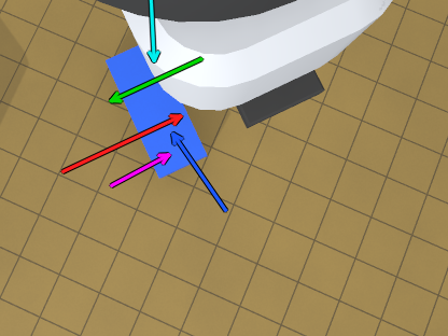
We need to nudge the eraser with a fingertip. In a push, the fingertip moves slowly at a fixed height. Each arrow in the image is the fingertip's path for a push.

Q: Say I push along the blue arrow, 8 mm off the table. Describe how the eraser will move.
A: It slides along with almost no turn.
